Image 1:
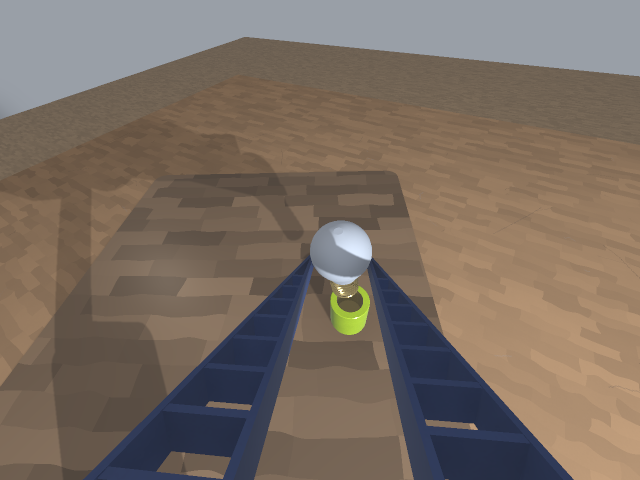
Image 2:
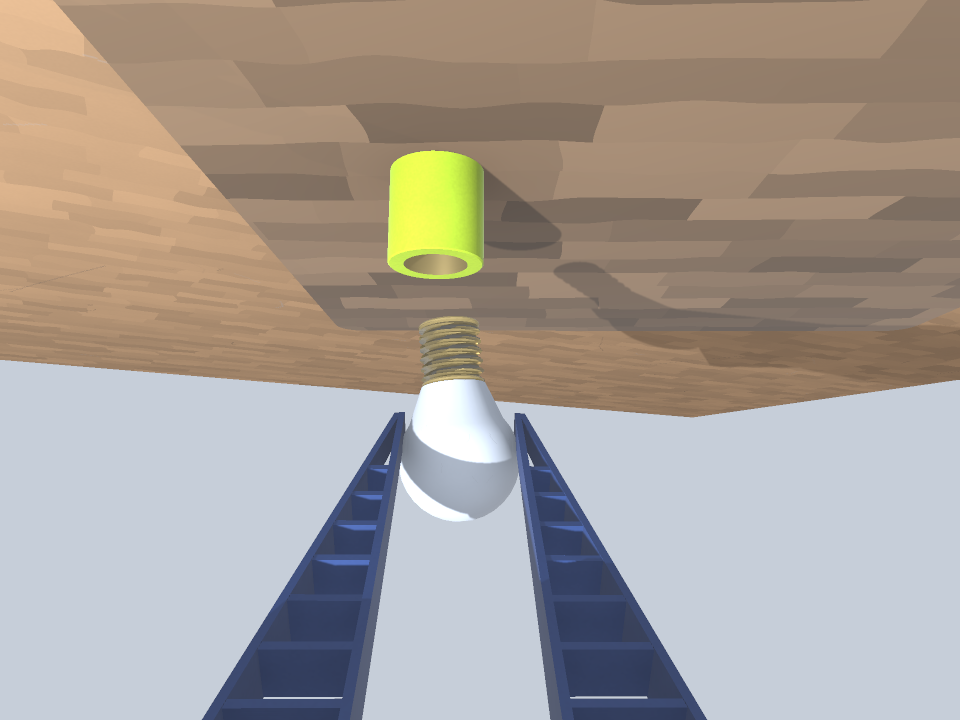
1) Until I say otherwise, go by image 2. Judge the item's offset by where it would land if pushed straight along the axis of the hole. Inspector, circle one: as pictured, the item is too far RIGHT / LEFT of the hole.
Right
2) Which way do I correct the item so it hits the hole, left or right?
left
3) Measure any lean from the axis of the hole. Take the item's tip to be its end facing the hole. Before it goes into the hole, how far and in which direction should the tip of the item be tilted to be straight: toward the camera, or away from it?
2° toward the camera
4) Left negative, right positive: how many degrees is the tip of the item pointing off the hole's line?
-5°
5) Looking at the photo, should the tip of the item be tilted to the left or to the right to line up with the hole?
To the right.
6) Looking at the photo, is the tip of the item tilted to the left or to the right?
To the left.
